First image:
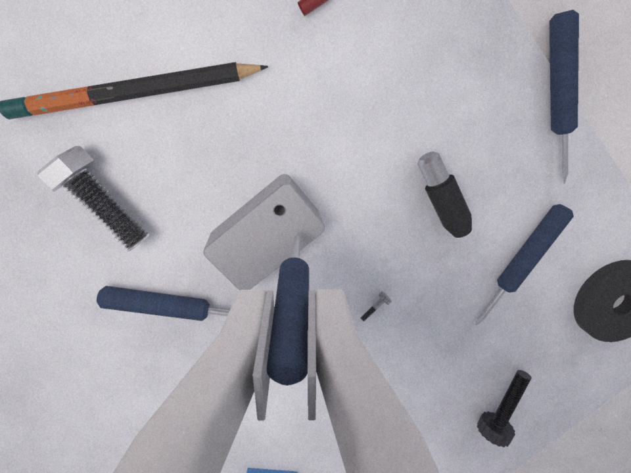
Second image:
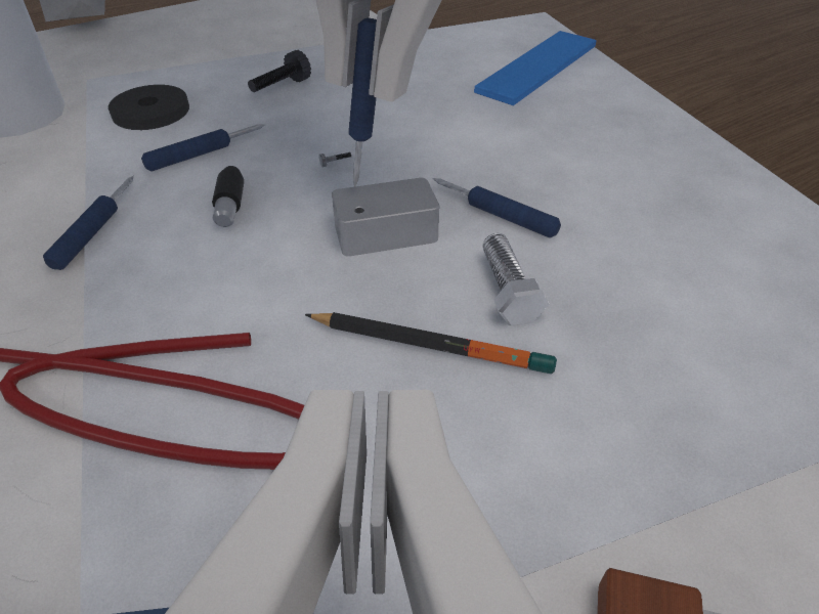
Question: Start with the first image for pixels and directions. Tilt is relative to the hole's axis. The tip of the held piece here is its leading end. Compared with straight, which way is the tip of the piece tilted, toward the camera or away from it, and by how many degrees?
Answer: Toward the camera, 8°
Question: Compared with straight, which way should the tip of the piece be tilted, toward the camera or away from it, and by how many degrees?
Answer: Away from the camera, 8°
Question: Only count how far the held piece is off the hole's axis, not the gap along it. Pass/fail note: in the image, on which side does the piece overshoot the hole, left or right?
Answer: Right
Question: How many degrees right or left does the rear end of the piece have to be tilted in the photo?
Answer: 7° right.
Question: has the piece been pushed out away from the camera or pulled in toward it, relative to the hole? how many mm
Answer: pushed out away from the camera, 9.4 mm
